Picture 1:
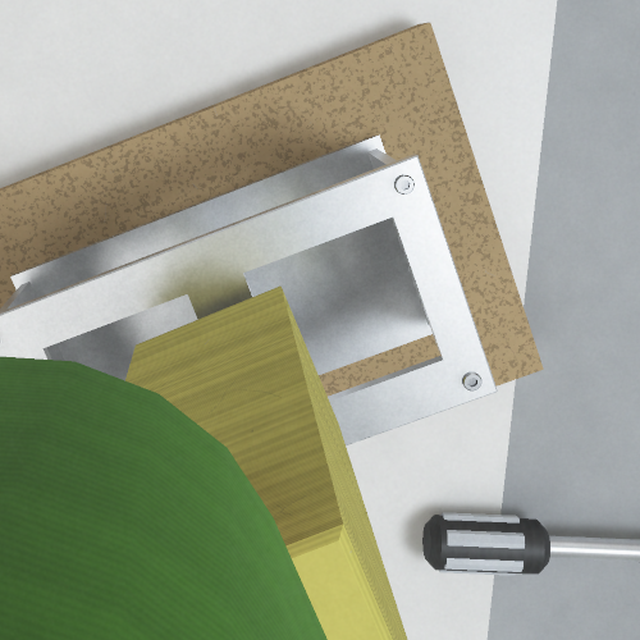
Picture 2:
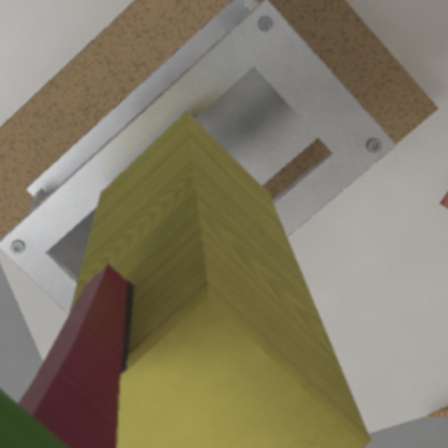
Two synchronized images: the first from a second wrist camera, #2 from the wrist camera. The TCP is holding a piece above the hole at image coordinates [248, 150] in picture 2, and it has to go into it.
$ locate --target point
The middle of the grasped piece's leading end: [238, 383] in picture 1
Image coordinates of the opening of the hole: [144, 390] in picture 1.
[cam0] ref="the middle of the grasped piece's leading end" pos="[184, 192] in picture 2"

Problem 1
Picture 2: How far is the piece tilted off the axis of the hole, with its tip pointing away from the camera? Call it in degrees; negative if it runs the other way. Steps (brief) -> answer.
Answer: Tip at [184, 192]
50 mm back along its center line: [189, 252]
If it were straight, that would be at [189, 252]
The difference has a component of 0.0 px closer to the camera
At about 3.56 px/mm, that's 0.0 / 3.56 = 0.0 mm
Its tail end leans asin(0.0 / 50) = 0° that way
=> 0
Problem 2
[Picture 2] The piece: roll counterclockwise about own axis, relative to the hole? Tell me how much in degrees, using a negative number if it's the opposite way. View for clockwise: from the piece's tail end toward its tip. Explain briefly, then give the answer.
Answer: Across its tip, its midline runs from [145, 229] to [225, 154]
Matched to the hole, that would run from [144, 227] to [226, 155]
So it's rolled about 2° counterclockwise
=> 2
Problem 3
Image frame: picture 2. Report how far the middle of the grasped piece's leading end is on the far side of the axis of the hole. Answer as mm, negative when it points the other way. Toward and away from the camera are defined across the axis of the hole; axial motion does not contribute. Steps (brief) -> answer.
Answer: Picture 2: tip at [184, 192], hole at [248, 150]
Picture 1: tip at [238, 383], hole at [144, 390]
Let g be the gap along the axis, d the offset away from picture 2's camera, and s the offset to the right in picture 2
s ≈ -23.2 mm
In picture 2 it looks 5.1 mm out along the axis: 0.28 g + 0.95 d + 0.15 s = 5.1
In picture 1 it looks -6.9 mm out along the axis: 0.33 g - 0.94 d + 0.07 s = -6.9
Solving: g = 5.3 mm, d = 7.5 mm
=> 7.5
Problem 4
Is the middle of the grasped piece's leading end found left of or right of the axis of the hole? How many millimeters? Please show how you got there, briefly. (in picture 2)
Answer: Tip at [184, 192], hole at [248, 150]
Gap along the axis ≈ 5.5 mm
Pushed straight in, it lands at [184, 186]
Its miss has a component of 70.2 px left
Scale that way ≈ 3.03 px/mm
Offset = 70.2 / 3.03 = 23.2 mm
=> 23.2 mm left
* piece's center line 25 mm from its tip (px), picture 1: [239, 418]
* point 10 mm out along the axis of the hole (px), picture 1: [141, 404]
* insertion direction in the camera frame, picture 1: [0.00, -0.23, 0.97]
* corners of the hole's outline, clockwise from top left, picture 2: [162, 147], [253, 66], [333, 153], [242, 230]
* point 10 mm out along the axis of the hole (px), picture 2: [251, 158]
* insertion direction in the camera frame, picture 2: [0.00, -0.23, 0.97]
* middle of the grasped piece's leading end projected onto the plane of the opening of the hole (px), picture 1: [237, 376]
